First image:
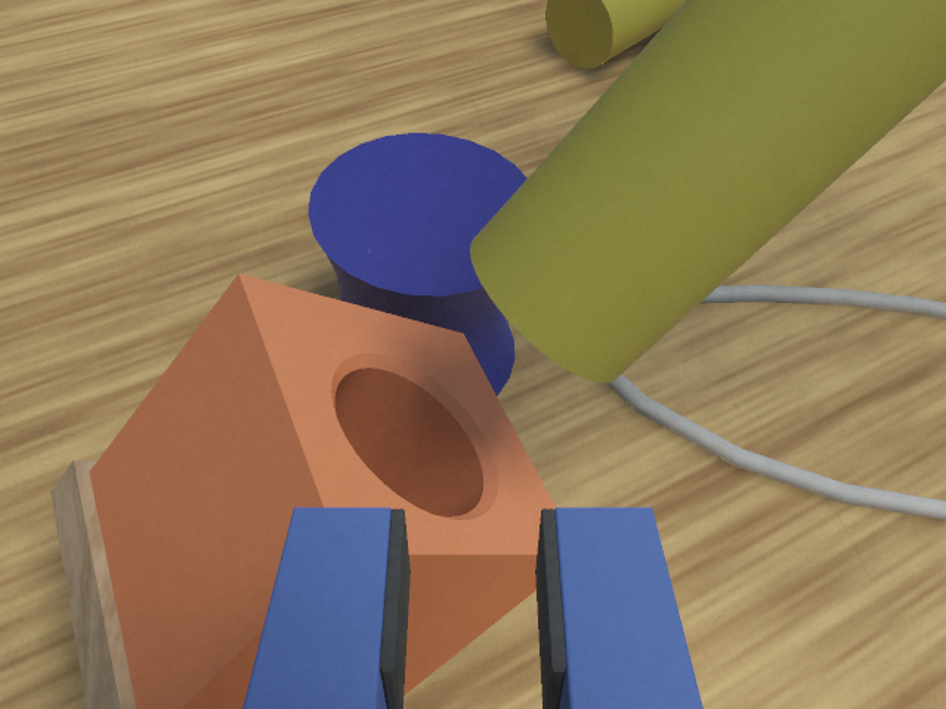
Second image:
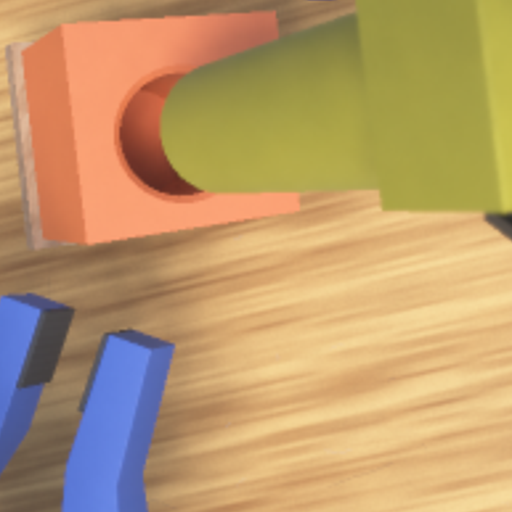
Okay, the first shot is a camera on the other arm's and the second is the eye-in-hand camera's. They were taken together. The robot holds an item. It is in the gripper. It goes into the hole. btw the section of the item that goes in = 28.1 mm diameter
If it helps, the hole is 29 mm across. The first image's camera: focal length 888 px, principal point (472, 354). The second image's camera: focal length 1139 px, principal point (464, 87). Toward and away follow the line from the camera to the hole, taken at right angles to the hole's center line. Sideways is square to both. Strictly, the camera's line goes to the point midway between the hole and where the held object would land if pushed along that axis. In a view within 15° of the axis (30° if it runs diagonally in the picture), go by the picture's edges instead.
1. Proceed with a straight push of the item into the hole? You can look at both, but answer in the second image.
Yes. It's lined up and straight, so slide it straight in.
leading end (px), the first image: (547, 305)
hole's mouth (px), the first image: (418, 432)
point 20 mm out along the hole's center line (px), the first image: (501, 349)
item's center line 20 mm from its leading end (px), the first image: (648, 204)
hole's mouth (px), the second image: (184, 133)
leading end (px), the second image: (226, 127)
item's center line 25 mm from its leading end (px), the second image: (269, 119)
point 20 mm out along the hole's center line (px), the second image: (211, 128)
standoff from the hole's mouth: 30 mm
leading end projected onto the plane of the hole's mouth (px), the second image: (184, 135)
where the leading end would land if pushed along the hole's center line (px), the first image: (419, 434)
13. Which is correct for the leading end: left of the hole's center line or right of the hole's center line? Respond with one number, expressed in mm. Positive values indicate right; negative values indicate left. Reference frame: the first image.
0
